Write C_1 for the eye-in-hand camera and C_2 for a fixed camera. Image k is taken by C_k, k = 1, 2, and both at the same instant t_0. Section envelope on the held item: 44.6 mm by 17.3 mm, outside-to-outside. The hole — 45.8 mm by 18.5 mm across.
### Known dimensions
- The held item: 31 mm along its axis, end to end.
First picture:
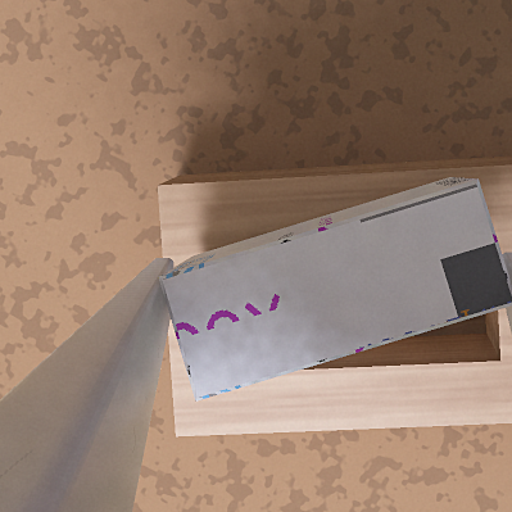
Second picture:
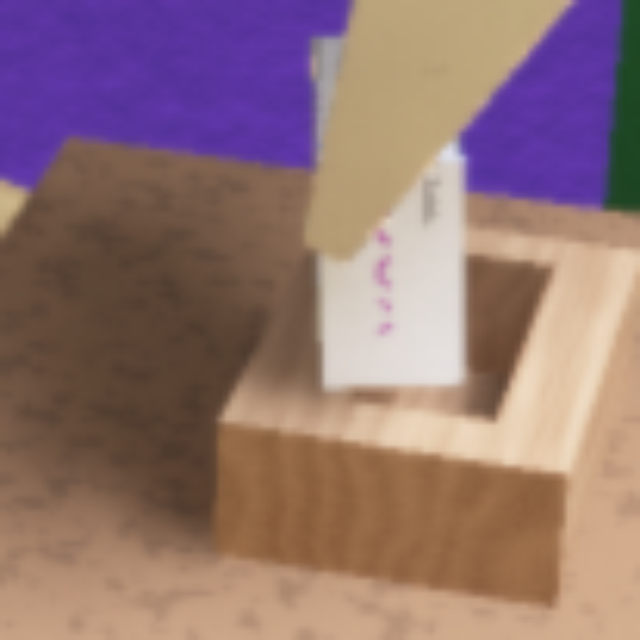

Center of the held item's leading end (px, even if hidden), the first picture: (336, 266)
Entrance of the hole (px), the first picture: (361, 313)
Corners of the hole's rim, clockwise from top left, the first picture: (222, 266), (495, 252), (500, 360), (230, 372)
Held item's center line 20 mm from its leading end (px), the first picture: (336, 281)
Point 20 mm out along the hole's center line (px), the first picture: (360, 346)
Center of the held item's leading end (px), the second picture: (386, 315)
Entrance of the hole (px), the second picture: (456, 330)
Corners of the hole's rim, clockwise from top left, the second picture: (420, 246), (555, 265), (496, 422), (350, 400)
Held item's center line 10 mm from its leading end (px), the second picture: (385, 244)
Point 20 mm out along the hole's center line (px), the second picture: (467, 191)
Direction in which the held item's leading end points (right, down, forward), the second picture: [0.04, 0.92, 0.38]
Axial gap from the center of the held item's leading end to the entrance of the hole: 2.5 mm
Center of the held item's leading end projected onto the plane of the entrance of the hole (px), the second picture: (385, 333)
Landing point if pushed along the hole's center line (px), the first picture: (336, 263)
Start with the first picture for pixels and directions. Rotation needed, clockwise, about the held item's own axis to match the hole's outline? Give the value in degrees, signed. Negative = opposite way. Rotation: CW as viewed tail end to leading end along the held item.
13.7
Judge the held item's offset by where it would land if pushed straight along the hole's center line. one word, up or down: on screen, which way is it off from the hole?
up
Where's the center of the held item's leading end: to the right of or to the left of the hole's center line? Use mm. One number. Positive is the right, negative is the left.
-4.1
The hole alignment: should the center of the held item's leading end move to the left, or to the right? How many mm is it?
4.1 mm right
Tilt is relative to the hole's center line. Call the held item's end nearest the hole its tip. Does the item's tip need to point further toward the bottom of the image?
No
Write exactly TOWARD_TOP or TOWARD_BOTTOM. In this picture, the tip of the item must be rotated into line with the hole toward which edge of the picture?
TOWARD_TOP
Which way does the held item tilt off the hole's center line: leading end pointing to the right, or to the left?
Left
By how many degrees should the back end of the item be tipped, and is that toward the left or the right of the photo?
1.7°, toward the left.
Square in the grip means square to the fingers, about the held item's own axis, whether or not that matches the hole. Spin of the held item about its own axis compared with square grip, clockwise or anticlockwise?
Anticlockwise
